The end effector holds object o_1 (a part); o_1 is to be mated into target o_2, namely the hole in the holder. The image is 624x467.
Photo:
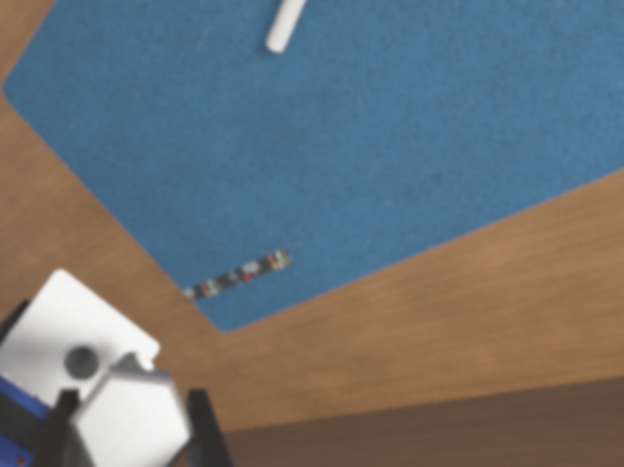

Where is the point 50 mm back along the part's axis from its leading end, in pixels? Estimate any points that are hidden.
[133, 397]
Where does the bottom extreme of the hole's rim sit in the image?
[83, 382]
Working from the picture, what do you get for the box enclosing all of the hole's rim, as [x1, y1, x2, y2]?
[64, 346, 100, 382]
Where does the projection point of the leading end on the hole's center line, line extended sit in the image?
[87, 374]
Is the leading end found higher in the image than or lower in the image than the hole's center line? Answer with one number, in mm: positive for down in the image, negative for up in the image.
-1.9
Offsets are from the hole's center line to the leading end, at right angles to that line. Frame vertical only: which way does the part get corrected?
Toward the bottom
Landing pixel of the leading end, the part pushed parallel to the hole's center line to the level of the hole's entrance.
[122, 358]
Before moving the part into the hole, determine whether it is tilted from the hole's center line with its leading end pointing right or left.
Right
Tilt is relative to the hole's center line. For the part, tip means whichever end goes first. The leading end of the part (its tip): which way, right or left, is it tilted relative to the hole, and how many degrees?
Right, 10°
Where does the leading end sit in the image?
[134, 367]
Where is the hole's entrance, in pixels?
[82, 364]
